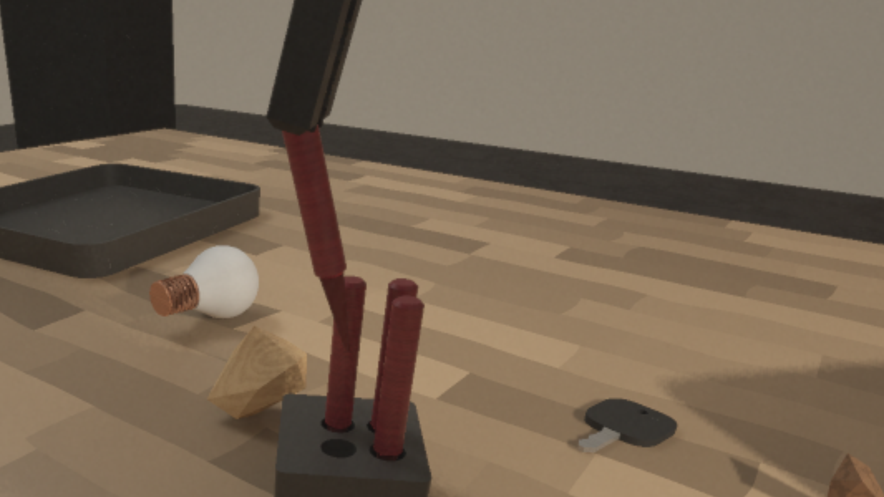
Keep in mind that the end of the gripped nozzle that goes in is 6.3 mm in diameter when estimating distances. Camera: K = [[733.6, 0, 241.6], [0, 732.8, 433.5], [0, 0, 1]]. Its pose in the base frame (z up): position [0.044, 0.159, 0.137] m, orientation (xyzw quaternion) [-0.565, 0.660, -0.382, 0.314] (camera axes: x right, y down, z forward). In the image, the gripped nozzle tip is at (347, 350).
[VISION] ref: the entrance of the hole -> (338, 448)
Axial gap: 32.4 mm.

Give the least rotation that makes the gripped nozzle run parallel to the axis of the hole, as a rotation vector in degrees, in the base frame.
[16, -3, 0]

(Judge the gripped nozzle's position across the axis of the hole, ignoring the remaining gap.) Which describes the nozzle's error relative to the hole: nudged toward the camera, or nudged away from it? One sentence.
It's nudged toward the camera.

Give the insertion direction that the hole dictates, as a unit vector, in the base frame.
[0.00, 0.00, -1.00]

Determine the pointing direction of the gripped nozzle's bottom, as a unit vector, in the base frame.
[-0.06, -0.27, -0.96]

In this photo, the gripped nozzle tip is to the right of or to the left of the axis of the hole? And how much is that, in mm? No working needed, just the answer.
left, 0.2 mm

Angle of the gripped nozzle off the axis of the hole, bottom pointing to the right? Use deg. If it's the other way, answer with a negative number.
16.0
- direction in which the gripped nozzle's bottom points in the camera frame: [0.26, 0.84, 0.48]
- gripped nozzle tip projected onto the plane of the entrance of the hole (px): (337, 454)
